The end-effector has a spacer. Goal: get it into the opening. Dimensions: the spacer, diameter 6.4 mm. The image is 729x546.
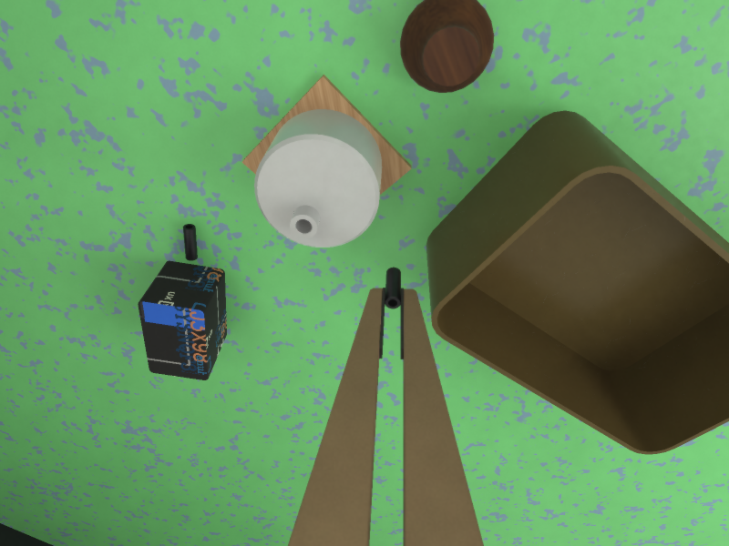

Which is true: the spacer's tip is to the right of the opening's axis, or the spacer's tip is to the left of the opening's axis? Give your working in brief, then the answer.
Tip at [393, 273], opening at [303, 226]
Gap along the axis ≈ 7.0 mm
Pushed straight in, it lands at [393, 263]
Its miss has a component of 95.0 px right
Scale that way ≈ 2.31 px/mm
Offset = 95.0 / 2.31 = 41.1 mm
Answer: Right
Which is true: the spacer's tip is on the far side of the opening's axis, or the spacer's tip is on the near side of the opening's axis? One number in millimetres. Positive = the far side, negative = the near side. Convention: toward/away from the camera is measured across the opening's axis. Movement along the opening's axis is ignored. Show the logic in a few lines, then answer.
Tip at [393, 273], opening at [303, 226]
Gap along the axis ≈ 7.0 mm
Pushed straight in, it lands at [393, 263]
Its miss has a component of 22.0 px to the far side
Scale that way ≈ 1.93 px/mm
Offset = 22.0 / 1.93 = 11.4 mm
Answer: 11.4
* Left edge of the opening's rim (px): [295, 225]
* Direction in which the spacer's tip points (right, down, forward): [0.06, -0.59, 0.81]
